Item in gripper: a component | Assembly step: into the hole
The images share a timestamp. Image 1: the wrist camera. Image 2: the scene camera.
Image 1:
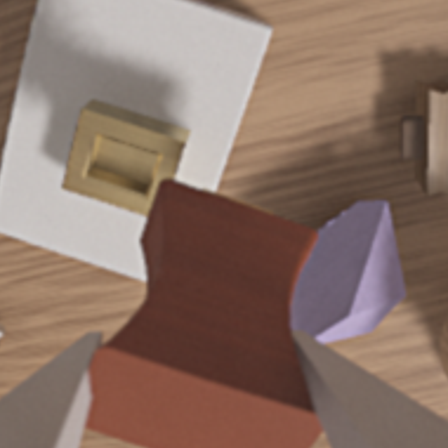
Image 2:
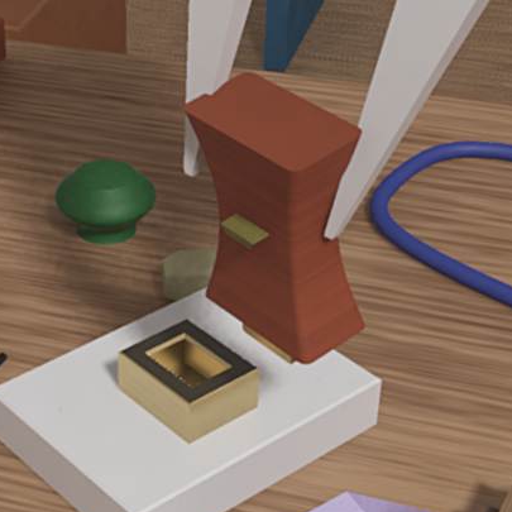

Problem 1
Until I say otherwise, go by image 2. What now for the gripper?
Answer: Tilt the component's rear end 6 degrees right and 6 degrees away from the camera, pivoting on its leading end. Shift the component 25.9 mm left and 20.5 mm away from the camera. Then guide it straight in.
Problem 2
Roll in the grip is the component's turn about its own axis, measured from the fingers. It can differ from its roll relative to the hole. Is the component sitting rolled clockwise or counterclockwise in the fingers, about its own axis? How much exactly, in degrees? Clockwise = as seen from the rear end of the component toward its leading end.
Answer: clockwise, 17 degrees
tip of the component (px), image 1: (230, 219)
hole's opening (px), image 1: (121, 166)
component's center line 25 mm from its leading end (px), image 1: (221, 277)
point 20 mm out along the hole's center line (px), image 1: (106, 189)
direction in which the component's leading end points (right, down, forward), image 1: [0.16, -0.54, 0.83]
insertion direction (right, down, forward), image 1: [0.12, -0.42, 0.90]
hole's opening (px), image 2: (188, 359)
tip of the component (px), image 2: (284, 337)
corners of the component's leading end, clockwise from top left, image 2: (244, 332), (279, 310), (325, 341), (290, 365)
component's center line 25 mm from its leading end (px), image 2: (279, 262)
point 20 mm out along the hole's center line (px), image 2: (189, 301)
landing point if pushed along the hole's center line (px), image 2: (280, 409)
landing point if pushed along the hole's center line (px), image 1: (233, 187)
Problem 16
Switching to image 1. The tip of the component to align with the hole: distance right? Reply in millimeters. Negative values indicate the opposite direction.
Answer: -32.6
